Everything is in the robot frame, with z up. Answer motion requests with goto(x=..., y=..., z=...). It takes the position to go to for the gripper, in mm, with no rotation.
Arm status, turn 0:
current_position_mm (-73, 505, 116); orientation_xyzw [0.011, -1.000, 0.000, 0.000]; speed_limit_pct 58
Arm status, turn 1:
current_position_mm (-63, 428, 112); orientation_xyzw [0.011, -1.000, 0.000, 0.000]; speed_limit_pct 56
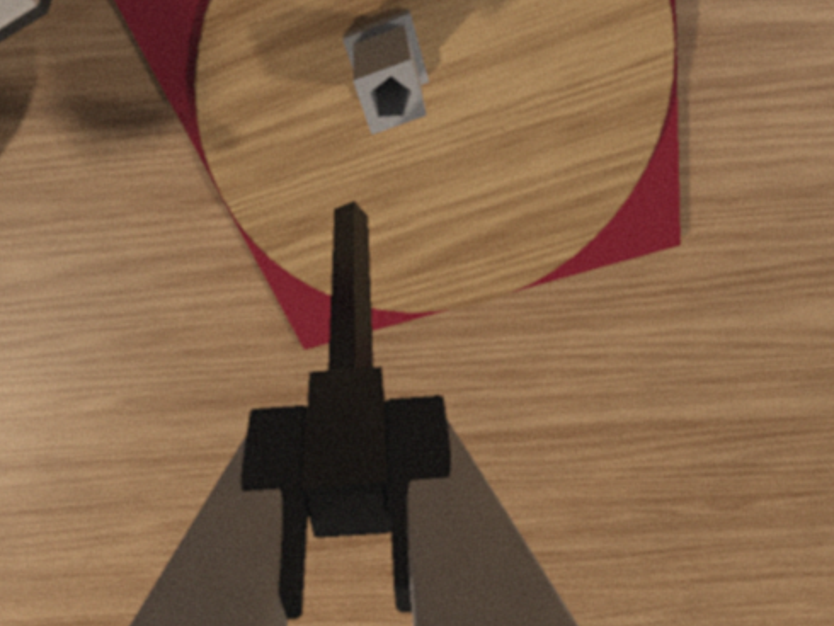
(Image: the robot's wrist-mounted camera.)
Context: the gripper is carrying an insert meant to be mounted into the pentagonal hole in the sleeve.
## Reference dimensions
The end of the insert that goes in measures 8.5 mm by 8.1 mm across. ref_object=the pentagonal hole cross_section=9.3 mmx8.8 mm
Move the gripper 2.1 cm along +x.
goto(x=-42, y=428, z=112)
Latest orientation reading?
[0.011, -1.000, 0.000, 0.000]
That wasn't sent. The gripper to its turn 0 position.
goto(x=-73, y=505, z=116)
